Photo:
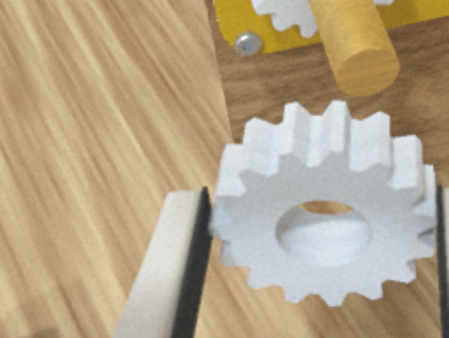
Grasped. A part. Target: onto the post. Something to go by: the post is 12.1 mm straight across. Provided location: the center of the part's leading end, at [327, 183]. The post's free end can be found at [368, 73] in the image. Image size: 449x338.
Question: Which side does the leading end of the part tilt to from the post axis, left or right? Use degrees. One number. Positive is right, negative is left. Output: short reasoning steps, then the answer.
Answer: Leading end at [327, 183]
10 mm back along its center line: [323, 230]
If it were straight, that would be at [342, 233]
The difference has a component of 16.4 px left
At about 6.65 px/mm, that's 16.4 / 6.65 = 2.5 mm
Its tail end leans asin(2.5 / 10) = 14° that way, so its leading end points right
=> +14
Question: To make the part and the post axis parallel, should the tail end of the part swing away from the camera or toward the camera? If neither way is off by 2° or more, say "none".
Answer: away
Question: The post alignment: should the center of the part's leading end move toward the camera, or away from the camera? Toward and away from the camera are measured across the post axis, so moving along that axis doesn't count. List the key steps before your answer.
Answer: Leading end at [327, 183], post at [368, 73]
Gap along the axis ≈ 26.6 mm
Pushed straight on, it lands at [291, 67]
Its miss has a component of 30.2 px toward the camera
Scale that way ≈ 3.81 px/mm
Offset = 30.2 / 3.81 = 7.9 mm
=> away
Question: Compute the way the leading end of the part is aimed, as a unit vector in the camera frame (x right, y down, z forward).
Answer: [-0.01, -0.64, 0.77]
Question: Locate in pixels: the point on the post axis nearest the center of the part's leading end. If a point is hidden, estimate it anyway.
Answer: [411, 183]
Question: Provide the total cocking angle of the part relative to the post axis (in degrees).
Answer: 18°
